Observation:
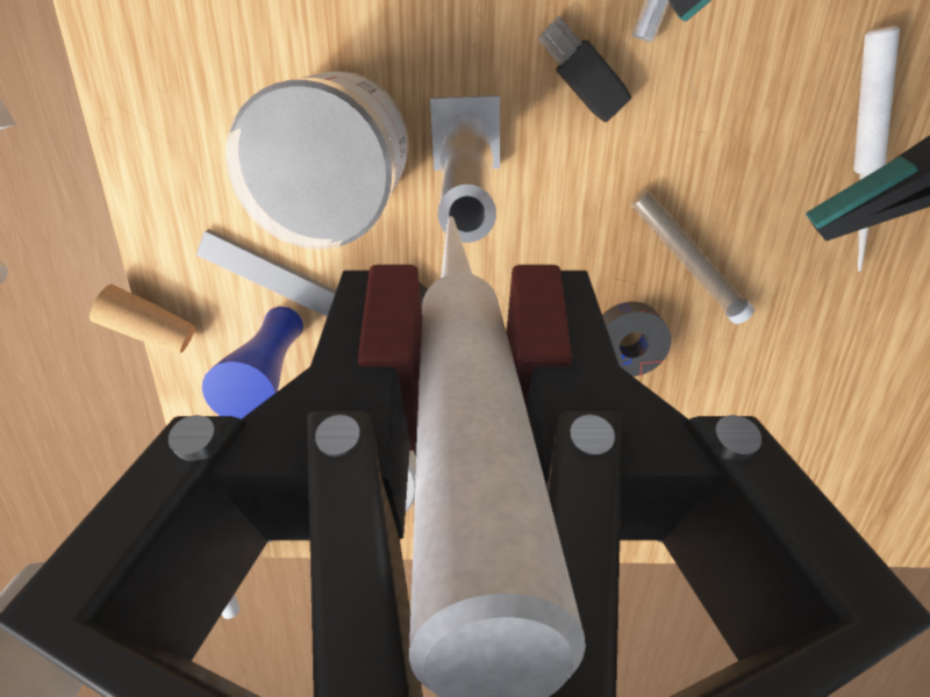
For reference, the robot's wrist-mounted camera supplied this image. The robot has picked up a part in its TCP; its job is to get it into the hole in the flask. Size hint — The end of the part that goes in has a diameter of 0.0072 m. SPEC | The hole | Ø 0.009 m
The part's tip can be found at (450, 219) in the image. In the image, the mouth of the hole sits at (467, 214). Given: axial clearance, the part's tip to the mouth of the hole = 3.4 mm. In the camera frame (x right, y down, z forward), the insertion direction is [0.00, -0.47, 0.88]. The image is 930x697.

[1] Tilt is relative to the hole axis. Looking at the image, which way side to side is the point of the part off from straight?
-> Left
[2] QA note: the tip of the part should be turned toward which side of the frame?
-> Right
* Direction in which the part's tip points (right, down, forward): [-0.05, -0.47, 0.88]
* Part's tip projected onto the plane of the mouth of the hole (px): (451, 215)
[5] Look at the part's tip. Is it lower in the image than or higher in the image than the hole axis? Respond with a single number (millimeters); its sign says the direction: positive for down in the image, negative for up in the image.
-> 0
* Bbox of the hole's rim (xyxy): [448, 195, 485, 232]
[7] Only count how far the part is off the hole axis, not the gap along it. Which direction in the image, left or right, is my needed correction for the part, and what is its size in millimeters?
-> Right, 4 mm
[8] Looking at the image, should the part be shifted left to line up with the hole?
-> No
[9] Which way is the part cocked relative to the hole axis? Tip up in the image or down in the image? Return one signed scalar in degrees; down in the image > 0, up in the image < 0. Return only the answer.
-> 0
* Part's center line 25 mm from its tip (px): (454, 252)
